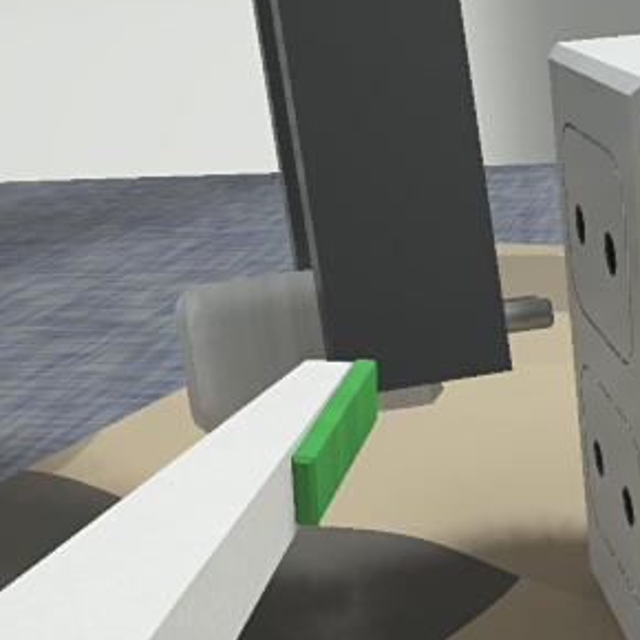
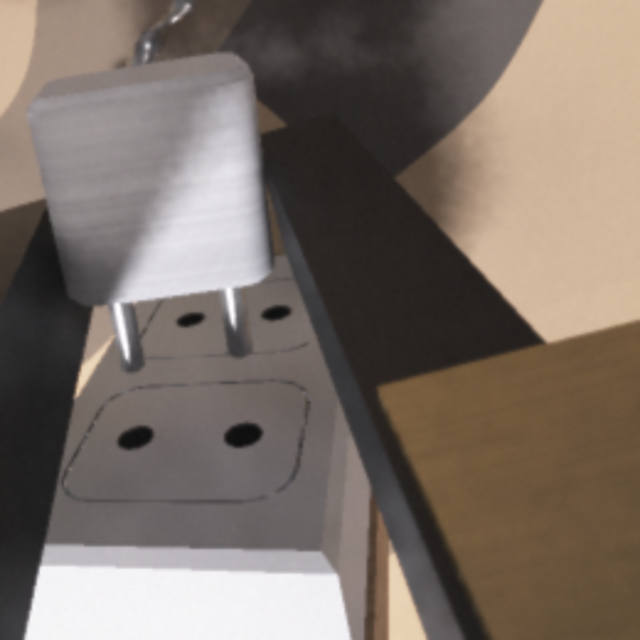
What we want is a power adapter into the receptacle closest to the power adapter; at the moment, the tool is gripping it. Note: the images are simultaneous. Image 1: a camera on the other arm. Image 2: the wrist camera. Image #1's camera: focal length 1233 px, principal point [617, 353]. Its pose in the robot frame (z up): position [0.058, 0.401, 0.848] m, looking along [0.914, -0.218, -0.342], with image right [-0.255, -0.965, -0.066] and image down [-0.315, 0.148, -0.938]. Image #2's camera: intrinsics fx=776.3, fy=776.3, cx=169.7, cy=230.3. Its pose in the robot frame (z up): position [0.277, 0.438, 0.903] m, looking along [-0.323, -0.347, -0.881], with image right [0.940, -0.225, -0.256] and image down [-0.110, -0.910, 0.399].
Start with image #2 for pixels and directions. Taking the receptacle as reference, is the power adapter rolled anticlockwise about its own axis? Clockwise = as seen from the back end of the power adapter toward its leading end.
Yes

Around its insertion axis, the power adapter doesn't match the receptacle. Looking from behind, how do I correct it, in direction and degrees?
Clockwise by 15°
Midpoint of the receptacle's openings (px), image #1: [594, 238]
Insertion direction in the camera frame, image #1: [0.96, -0.15, 0.22]
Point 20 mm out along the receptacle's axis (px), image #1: [463, 255]
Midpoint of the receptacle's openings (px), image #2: [188, 436]
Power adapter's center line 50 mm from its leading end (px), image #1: [205, 356]

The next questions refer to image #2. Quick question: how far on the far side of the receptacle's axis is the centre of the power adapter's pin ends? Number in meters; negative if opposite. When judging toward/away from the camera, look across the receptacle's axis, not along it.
0.009

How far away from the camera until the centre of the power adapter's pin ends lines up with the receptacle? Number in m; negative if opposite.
-0.009
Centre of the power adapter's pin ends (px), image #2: [186, 360]

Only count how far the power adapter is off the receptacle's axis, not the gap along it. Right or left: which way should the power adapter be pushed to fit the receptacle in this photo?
It should be pushed to the left.

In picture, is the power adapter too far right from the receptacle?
Yes
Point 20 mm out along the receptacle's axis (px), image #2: [160, 333]

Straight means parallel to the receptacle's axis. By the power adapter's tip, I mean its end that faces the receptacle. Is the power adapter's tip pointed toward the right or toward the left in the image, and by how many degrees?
Toward the left, 4°

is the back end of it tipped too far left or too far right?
right
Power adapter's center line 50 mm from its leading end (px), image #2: [138, 77]
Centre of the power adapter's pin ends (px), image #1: [545, 310]
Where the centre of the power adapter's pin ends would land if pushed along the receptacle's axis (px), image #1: [600, 302]
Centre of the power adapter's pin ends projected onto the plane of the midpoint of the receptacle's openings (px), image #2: [197, 401]

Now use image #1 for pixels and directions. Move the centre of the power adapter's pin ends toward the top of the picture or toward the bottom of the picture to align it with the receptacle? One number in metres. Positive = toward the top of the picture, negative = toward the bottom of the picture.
0.010
